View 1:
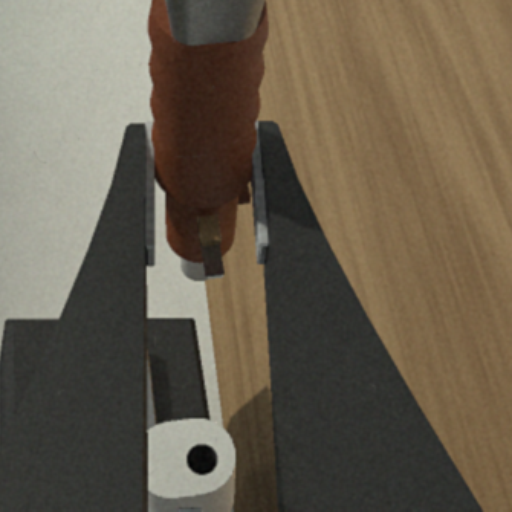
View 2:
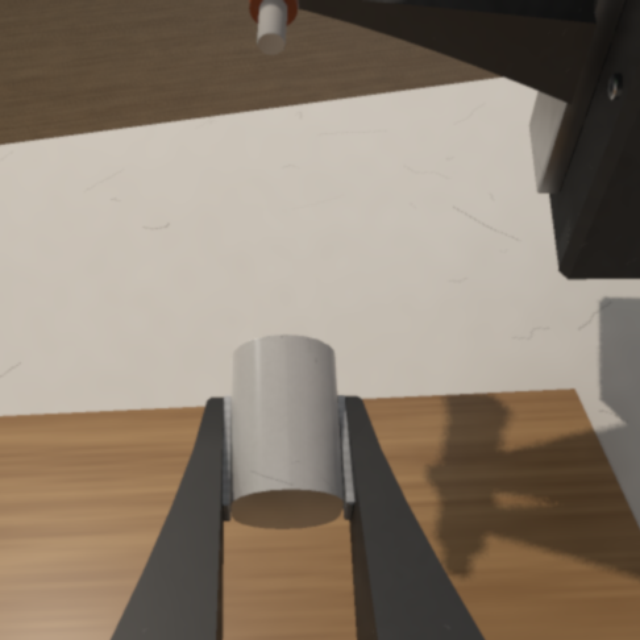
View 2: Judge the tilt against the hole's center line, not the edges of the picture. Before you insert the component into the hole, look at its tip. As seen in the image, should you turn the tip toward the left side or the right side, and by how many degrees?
The right side, 4 degrees
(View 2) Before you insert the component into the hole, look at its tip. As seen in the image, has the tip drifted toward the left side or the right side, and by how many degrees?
The left side, 4 degrees
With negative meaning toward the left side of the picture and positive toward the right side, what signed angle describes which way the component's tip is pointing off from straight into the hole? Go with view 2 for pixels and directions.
-4°
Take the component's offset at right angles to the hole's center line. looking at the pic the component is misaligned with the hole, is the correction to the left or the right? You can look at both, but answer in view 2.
to the right
